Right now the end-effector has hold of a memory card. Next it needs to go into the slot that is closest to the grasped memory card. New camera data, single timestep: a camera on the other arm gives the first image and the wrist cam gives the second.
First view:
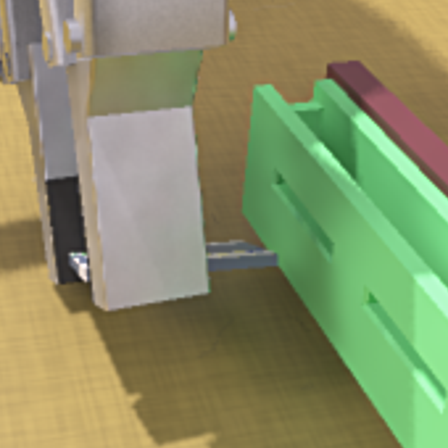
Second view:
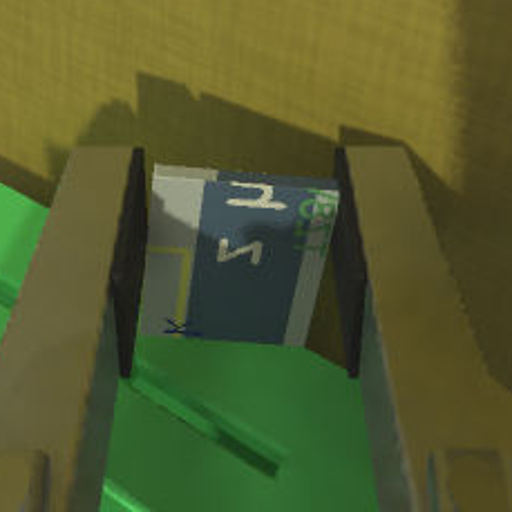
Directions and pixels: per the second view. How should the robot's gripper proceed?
Swing the memory card's back end 6° left and 4° farther from the camera, pivoting on its leading end. Twist it 29° clockwise, as seen from its back end. Shift the memory card 3 mm left and 6 mm closer to the camera. Then slide it straight in.
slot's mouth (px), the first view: x=301, y=213
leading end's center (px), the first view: x=259, y=252
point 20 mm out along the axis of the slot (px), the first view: x=194, y=229
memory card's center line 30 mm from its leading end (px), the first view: x=88, y=265
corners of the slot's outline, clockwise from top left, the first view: x=275, y=171, x=331, y=245, x=329, y=259, x=273, y=184
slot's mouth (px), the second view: x=200, y=413
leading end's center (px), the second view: x=221, y=334
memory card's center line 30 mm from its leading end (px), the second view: x=246, y=189
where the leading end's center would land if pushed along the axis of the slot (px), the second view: x=222, y=368
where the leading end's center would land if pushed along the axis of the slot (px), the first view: x=297, y=246

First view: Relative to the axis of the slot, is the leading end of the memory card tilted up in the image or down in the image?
down

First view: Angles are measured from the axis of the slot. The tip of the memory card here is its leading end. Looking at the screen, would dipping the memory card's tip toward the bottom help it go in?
No

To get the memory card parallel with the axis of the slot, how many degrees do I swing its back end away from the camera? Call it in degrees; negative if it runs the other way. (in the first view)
-6

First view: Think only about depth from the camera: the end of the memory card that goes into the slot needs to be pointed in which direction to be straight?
Away from the camera
